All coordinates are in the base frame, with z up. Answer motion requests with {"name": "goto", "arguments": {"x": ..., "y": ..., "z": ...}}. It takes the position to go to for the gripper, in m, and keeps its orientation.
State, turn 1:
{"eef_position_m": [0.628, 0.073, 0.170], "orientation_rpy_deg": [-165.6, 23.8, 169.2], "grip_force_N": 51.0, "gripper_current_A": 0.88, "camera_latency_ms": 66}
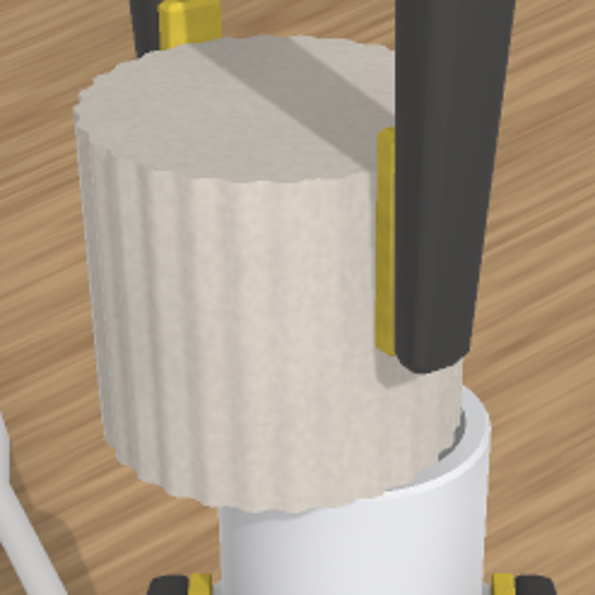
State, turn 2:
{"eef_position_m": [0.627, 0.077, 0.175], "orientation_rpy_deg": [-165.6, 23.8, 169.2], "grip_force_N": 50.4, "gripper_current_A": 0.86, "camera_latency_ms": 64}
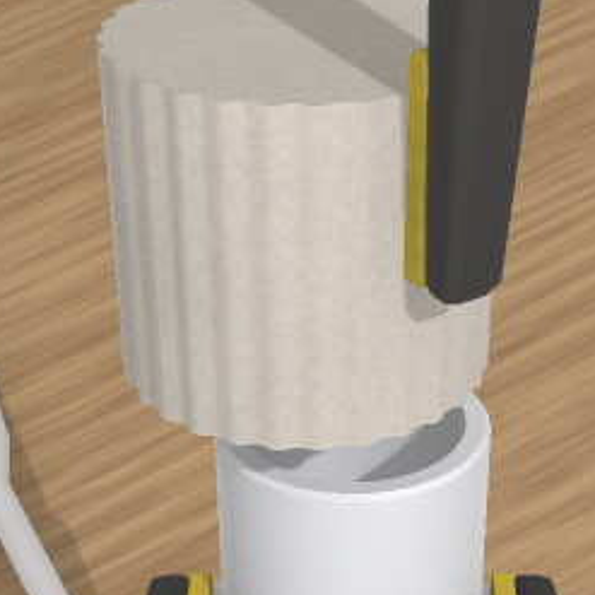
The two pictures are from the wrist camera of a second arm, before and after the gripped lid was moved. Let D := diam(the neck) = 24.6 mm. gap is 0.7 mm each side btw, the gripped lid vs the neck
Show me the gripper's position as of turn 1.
[0.628, 0.073, 0.170]

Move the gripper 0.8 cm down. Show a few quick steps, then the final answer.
Now at [0.627, 0.077, 0.175]
Move by [0.000, 0.000, -0.008]
x: 0.627 + 0.000 = 0.627
y: 0.077 + 0.000 = 0.077
z: 0.175 - 0.008 = 0.167
Answer: {"name": "goto", "arguments": {"x": 0.627, "y": 0.077, "z": 0.167}}

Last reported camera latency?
64 ms
